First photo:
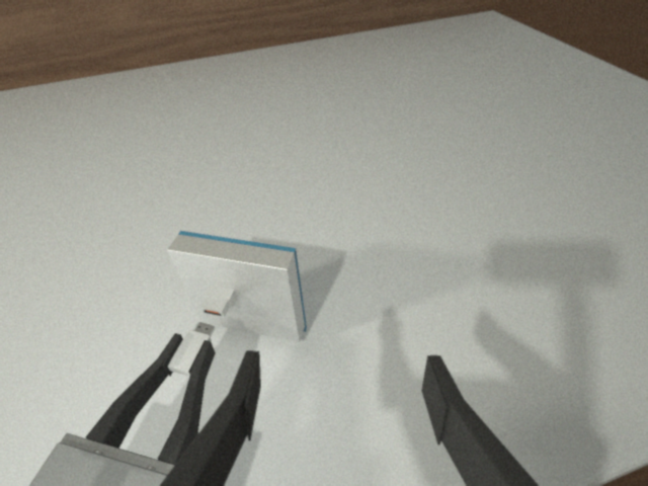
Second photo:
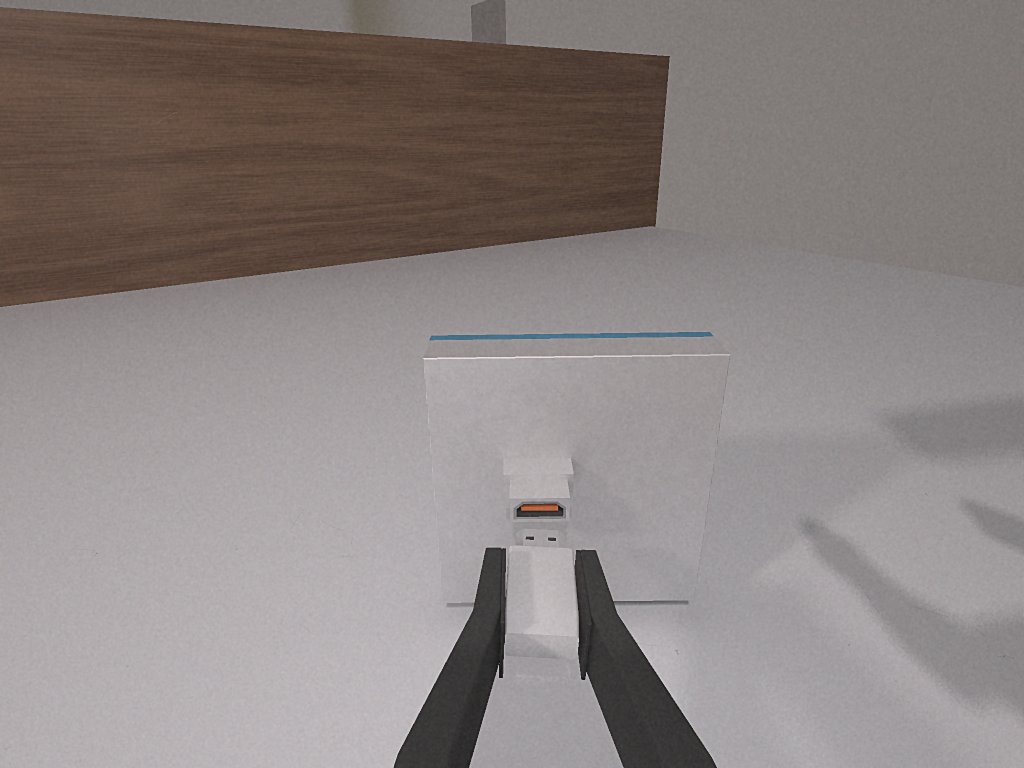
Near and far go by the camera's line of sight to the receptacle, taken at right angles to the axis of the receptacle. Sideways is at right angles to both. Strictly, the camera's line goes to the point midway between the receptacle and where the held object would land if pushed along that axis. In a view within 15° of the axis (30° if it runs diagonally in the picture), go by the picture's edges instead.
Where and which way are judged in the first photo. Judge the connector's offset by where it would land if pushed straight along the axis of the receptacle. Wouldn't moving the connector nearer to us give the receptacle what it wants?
Yes
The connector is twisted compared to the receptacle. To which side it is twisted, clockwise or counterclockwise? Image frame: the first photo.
Clockwise
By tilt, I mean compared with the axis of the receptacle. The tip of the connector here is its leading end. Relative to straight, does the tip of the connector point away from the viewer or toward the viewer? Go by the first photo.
toward
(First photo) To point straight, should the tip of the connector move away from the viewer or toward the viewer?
away
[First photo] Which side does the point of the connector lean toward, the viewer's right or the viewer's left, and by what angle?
The viewer's right, 2°
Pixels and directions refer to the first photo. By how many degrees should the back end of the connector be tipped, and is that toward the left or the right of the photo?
2°, toward the right.
